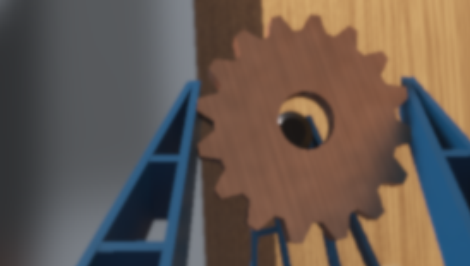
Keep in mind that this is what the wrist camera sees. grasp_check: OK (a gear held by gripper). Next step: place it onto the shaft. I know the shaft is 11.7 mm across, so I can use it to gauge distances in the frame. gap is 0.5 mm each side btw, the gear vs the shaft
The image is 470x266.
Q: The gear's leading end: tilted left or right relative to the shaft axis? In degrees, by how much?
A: Left, 5 deg
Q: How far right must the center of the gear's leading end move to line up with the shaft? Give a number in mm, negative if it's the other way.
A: -0.4
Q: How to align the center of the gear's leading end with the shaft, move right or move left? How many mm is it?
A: Left, 0.4 mm
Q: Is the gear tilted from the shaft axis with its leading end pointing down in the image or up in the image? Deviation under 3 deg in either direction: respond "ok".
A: ok
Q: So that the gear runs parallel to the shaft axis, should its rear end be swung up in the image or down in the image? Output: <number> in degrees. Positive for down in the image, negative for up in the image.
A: 0
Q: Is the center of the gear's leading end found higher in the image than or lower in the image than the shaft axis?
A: Lower
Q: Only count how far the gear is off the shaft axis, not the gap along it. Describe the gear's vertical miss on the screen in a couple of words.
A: Too far down
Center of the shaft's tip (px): (291, 131)
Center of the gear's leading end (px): (300, 125)
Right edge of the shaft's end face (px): (306, 131)
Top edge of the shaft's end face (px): (291, 117)
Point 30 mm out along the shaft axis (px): (300, 113)
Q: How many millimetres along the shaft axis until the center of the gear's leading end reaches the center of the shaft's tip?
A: Hard to tell when looking along the axis: about 16 to 35 mm. A look from the side would settle it.
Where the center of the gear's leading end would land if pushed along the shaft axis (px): (293, 139)
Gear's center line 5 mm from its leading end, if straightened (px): (302, 122)
